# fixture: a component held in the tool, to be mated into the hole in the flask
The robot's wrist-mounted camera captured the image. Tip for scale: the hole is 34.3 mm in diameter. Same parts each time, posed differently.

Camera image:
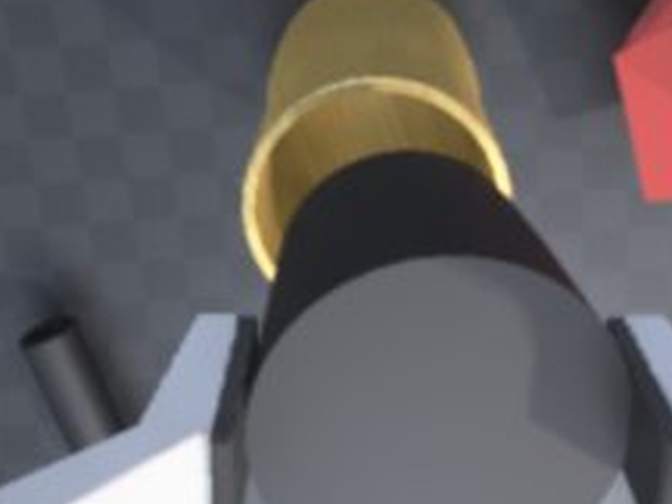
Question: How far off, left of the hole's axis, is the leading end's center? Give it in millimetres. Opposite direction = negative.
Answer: -3
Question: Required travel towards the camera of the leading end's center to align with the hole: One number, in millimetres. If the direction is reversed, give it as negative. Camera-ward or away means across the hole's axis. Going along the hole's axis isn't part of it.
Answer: 0

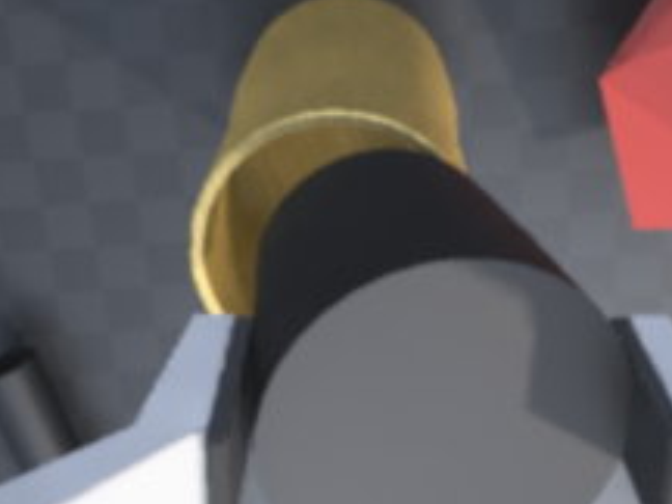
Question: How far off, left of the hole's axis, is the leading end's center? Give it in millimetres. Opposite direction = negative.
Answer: -6
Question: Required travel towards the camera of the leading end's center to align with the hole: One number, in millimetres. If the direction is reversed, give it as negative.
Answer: -1

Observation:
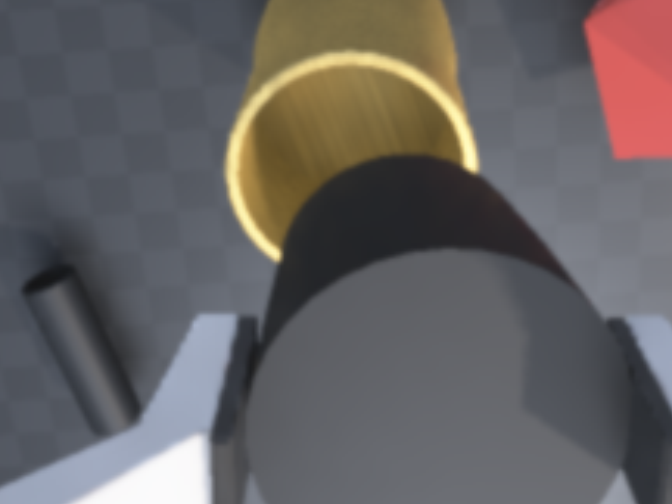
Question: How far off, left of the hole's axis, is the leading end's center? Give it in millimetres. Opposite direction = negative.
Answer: -7
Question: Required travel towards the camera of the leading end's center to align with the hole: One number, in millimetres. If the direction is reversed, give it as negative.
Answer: 0

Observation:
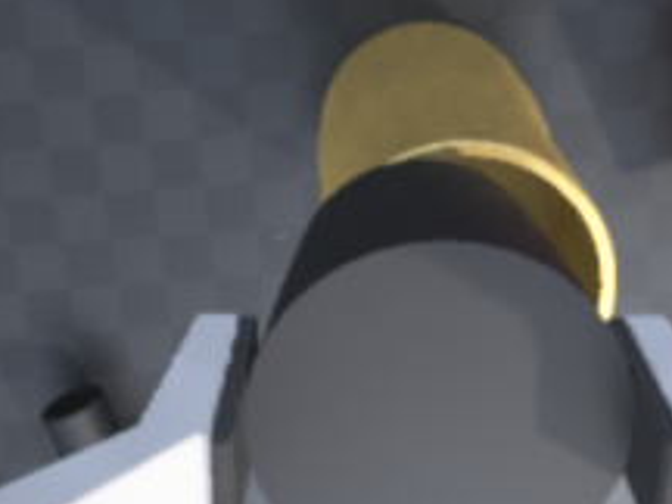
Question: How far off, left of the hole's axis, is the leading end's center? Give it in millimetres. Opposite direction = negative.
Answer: 5
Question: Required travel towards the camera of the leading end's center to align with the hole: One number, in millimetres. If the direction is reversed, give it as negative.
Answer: -3

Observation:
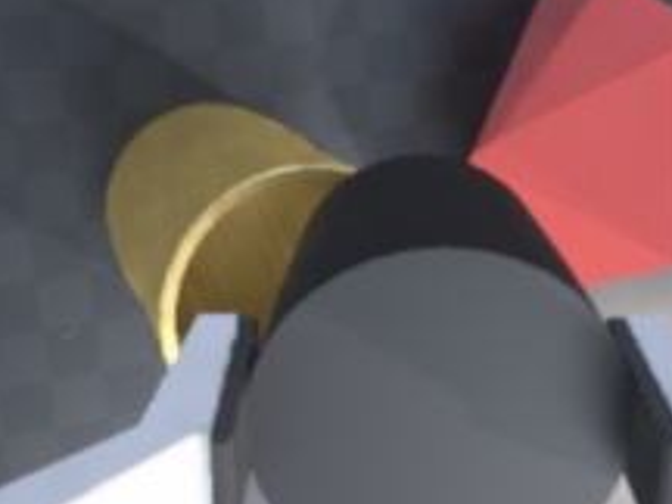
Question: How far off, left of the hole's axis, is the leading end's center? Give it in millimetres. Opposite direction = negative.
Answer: -12
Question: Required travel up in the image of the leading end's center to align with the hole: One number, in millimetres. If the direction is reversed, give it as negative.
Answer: -6

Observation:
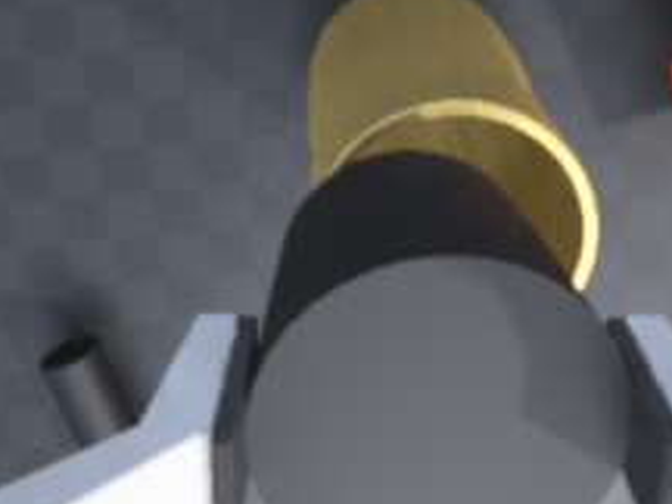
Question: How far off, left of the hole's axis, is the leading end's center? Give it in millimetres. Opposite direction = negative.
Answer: 7
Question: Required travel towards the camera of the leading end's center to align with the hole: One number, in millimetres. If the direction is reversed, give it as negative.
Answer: -2

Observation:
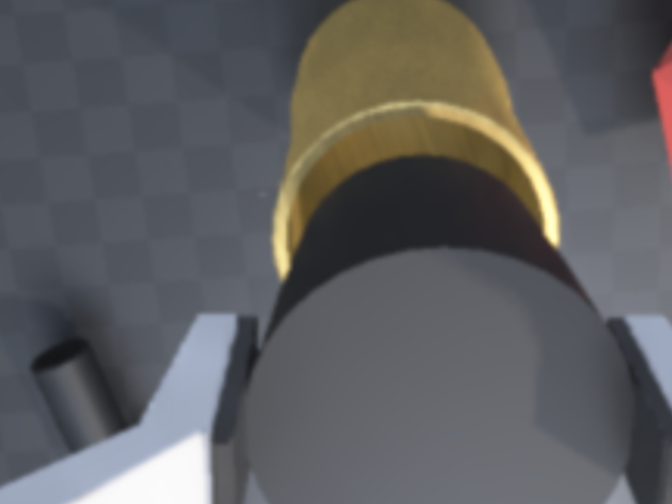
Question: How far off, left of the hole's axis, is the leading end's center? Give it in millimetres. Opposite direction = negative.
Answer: 0
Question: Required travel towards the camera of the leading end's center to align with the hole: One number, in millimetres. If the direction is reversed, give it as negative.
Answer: 0

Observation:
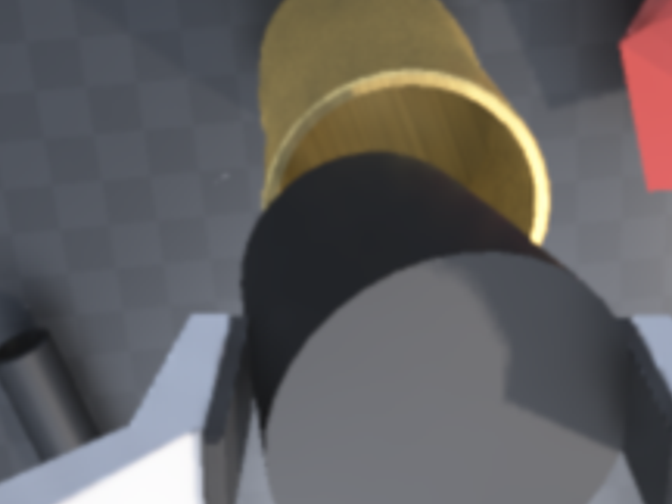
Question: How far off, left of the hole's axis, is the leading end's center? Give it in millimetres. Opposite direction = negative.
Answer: 7
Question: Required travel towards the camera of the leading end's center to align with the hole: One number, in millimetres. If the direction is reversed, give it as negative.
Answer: 2
